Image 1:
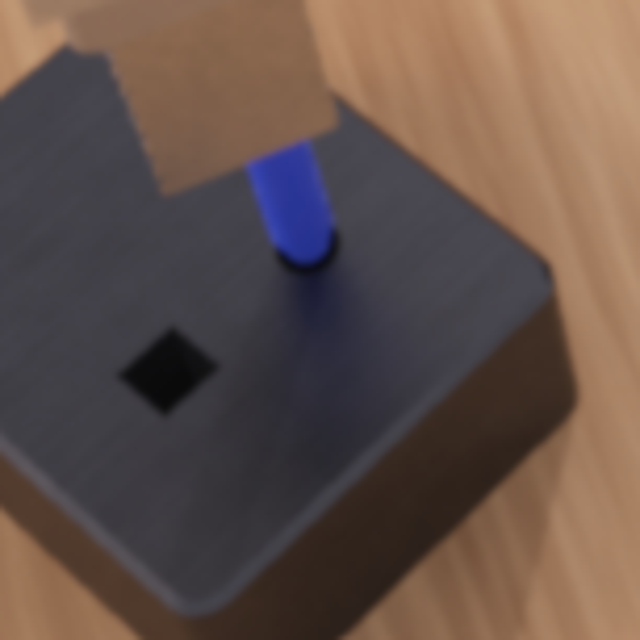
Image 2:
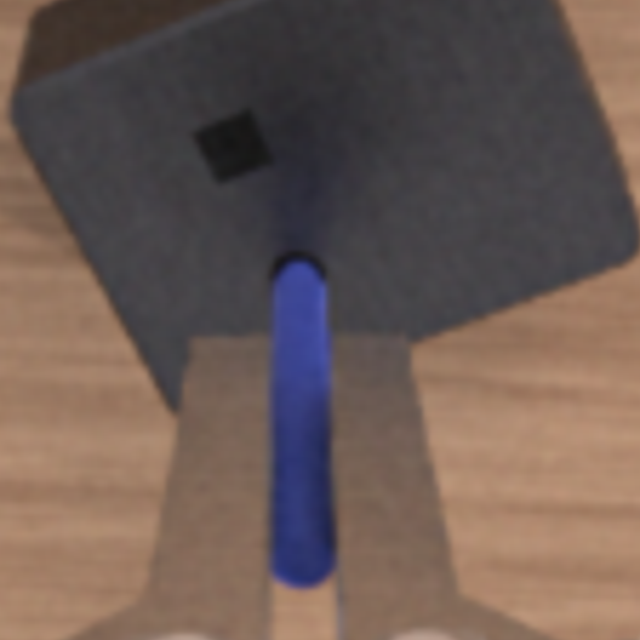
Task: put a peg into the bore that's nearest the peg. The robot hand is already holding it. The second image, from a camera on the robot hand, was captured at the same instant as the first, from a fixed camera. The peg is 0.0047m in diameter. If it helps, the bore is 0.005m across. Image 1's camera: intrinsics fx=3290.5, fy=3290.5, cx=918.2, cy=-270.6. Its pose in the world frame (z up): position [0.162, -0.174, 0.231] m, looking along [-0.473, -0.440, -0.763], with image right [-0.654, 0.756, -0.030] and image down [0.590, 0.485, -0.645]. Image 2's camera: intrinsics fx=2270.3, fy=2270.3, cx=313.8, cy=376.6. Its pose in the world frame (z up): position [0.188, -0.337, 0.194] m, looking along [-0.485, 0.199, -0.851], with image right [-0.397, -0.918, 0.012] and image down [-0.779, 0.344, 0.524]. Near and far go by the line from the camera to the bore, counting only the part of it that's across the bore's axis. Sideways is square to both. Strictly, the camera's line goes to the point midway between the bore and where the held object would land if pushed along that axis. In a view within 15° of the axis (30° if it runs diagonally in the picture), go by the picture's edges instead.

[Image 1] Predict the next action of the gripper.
It's lined up and straight, so push it straight in.
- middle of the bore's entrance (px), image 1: (308, 246)
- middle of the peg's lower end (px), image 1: (307, 244)
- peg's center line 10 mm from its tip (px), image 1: (283, 172)
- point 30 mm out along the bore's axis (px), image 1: (232, 15)
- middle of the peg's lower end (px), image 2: (299, 277)
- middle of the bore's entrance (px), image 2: (298, 276)
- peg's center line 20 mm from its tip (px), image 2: (300, 398)
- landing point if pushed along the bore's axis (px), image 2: (299, 276)
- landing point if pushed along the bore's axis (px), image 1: (307, 245)
